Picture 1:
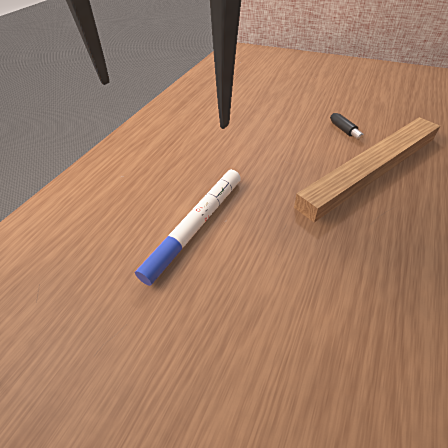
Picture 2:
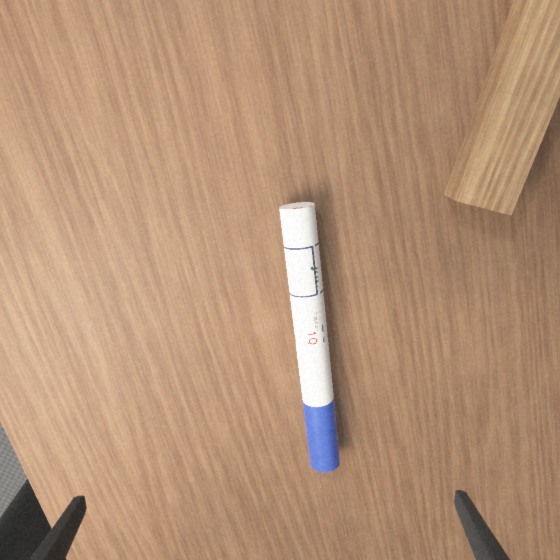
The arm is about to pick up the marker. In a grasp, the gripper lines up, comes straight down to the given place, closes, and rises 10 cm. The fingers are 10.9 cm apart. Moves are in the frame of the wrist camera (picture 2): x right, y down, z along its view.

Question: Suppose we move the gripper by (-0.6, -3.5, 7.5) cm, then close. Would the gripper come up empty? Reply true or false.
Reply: true

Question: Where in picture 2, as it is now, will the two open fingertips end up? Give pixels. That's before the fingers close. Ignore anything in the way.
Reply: (137, 348) and (381, 344)

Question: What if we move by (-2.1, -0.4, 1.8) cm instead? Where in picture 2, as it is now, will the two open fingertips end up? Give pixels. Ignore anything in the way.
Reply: (43, 467) and (371, 462)

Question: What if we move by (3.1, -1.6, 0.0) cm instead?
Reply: (190, 446) and (559, 441)

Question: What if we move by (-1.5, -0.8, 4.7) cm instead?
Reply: (94, 428) and (372, 424)

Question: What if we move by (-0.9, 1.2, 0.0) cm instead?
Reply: (56, 542) and (425, 537)

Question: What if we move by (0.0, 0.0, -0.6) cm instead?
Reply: (78, 510) and (461, 505)
